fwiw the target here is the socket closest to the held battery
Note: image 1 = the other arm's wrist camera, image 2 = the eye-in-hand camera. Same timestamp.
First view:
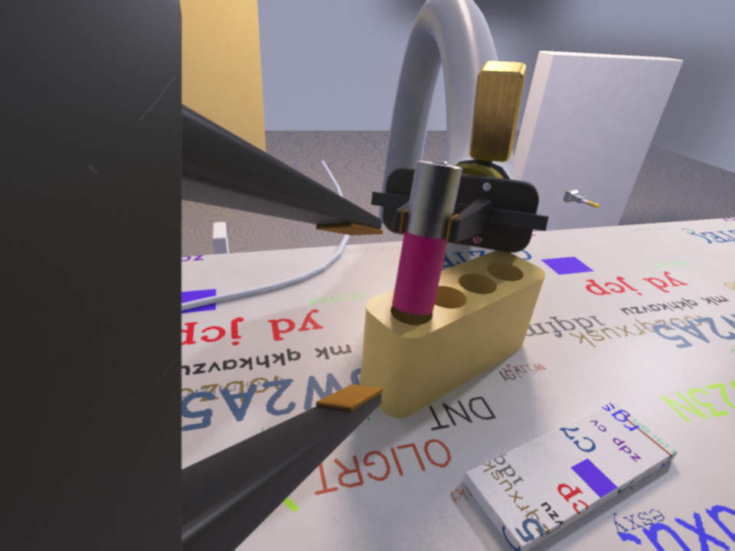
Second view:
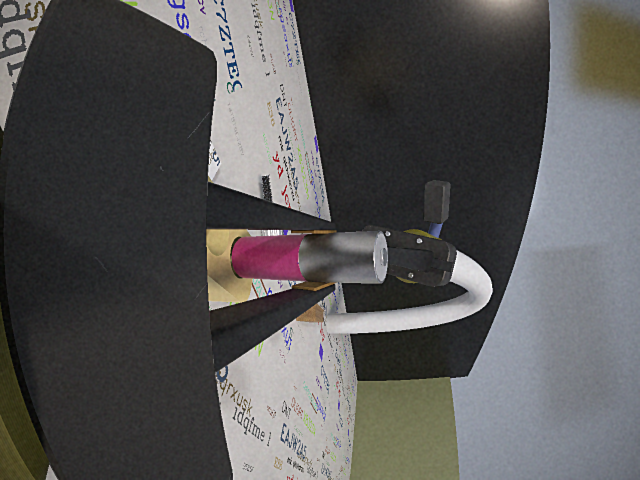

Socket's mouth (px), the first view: (411, 311)
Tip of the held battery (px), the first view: (412, 307)
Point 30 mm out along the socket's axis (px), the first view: (419, 259)
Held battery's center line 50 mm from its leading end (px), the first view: (431, 207)
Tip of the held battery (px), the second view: (245, 257)
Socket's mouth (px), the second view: (240, 257)
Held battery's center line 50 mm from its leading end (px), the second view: (336, 257)
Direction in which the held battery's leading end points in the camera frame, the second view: [-0.90, 0.04, 0.43]
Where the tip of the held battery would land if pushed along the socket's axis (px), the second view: (240, 257)
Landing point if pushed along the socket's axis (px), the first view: (411, 311)
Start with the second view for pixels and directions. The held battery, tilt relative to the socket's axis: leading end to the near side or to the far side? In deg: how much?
Far side, 15°
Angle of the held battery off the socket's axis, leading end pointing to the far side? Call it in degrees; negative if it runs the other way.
15
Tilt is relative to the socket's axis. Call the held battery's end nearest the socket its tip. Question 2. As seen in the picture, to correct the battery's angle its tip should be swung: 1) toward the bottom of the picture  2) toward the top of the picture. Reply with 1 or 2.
1
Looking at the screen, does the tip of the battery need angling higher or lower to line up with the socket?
Lower
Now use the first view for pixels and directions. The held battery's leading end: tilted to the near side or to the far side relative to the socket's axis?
Near side
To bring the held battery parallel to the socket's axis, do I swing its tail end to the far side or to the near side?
Near side
